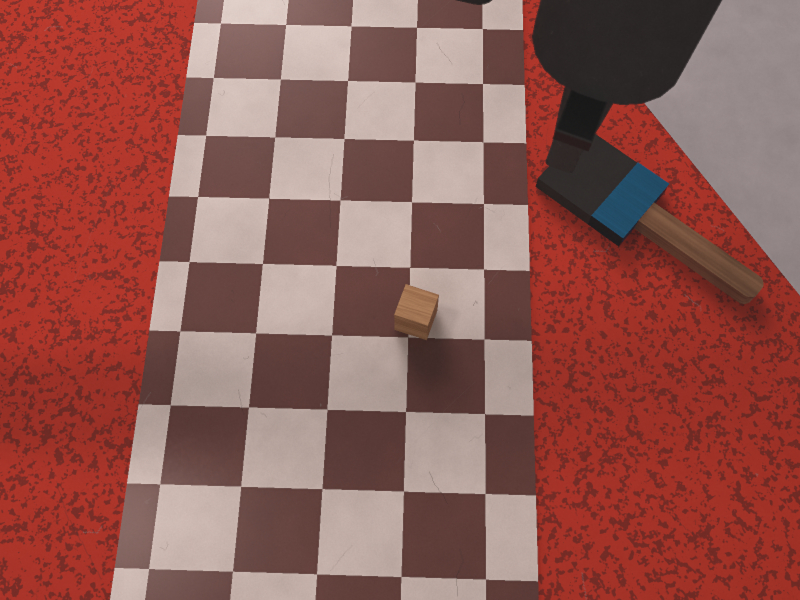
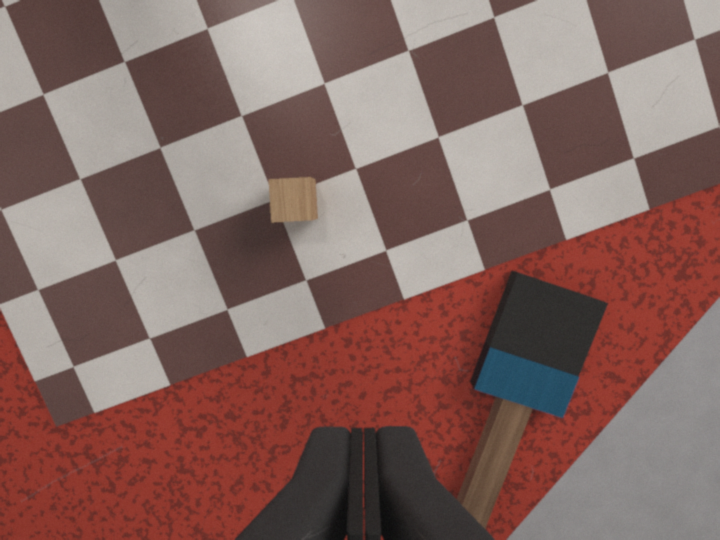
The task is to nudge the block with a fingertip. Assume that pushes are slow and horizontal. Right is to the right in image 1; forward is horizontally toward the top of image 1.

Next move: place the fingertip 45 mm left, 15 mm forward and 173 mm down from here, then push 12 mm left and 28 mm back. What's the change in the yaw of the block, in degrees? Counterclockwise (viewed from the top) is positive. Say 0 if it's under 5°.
-54
